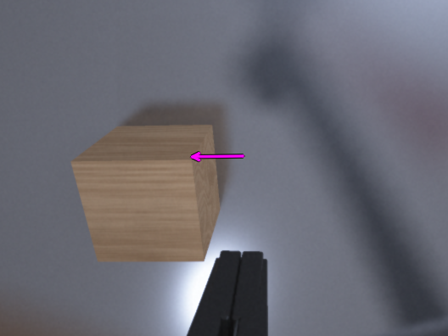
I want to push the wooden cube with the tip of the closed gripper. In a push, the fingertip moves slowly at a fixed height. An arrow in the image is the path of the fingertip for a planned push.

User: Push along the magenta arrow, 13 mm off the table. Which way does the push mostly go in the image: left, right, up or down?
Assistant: left

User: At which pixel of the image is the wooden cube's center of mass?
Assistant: [157, 189]

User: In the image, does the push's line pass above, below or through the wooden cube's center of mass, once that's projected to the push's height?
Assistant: Above it

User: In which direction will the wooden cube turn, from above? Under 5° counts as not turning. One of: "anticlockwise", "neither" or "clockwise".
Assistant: anticlockwise
